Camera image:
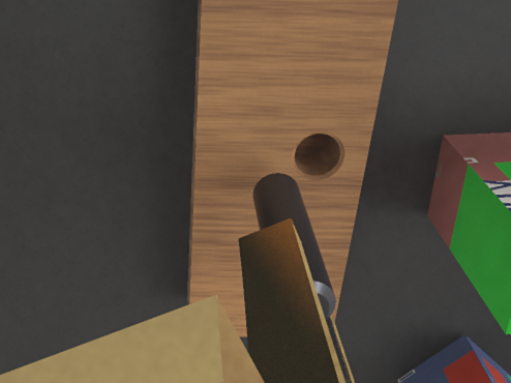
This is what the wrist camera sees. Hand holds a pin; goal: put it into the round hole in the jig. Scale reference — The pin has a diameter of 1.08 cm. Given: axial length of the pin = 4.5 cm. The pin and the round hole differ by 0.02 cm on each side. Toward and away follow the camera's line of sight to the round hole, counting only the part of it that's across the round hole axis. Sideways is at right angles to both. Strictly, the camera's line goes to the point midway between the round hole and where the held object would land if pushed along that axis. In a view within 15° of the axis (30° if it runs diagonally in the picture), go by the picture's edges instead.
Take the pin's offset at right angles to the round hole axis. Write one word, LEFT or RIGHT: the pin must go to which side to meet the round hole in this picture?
RIGHT

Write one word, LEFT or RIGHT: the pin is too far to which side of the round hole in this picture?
LEFT

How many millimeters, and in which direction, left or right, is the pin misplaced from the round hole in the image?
12.1 mm, left
